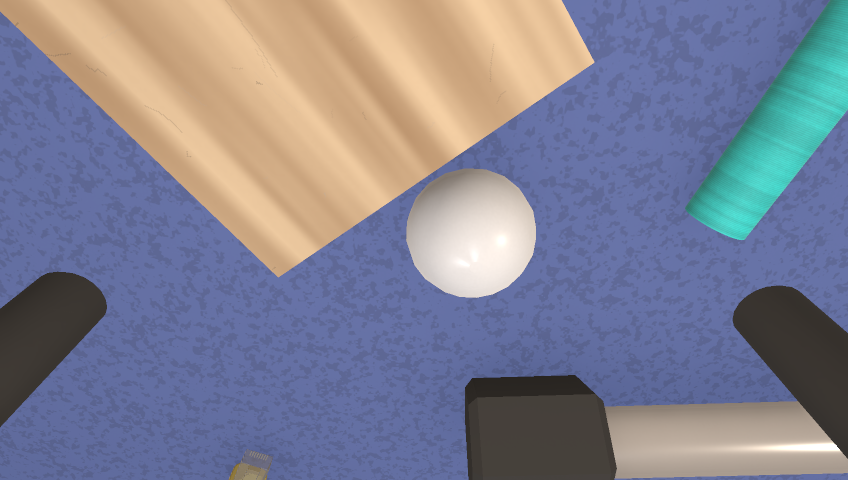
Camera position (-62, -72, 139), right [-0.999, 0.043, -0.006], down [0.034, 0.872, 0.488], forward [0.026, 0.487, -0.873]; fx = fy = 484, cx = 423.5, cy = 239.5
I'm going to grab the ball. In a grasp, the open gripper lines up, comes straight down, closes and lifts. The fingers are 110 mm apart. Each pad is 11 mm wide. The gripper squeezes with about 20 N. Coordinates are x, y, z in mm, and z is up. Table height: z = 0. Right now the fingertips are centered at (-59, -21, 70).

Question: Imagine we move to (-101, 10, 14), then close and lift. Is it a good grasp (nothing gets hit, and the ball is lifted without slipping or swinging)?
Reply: No

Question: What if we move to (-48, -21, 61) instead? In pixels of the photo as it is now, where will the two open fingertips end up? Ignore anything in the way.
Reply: (77, 275) and (651, 286)
